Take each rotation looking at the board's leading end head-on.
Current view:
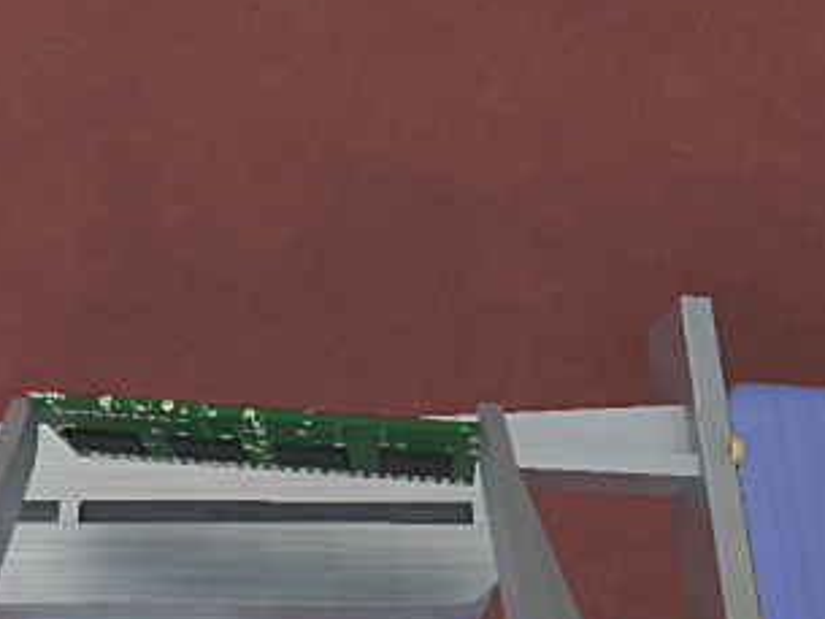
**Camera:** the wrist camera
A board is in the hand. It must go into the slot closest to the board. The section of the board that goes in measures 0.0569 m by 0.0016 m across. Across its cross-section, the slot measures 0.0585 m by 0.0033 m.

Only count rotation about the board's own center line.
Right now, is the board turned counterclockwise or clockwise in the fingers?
counterclockwise
